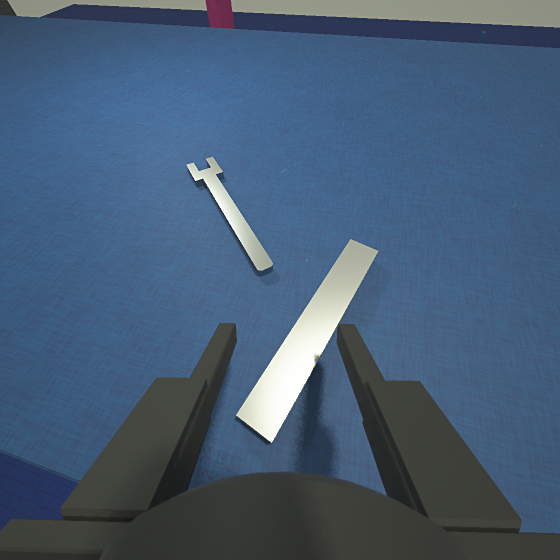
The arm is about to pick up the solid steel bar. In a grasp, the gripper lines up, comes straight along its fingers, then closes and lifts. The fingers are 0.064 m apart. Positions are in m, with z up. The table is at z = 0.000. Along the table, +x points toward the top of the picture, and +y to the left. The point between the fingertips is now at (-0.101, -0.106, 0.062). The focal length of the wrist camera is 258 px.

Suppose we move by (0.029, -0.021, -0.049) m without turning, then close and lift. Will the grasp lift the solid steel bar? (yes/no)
no
